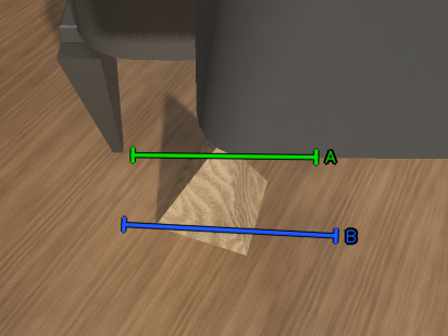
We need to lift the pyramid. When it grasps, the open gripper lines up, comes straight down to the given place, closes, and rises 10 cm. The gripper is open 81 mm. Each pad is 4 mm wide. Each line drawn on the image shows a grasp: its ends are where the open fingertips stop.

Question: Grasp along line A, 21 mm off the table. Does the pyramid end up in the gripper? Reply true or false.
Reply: false
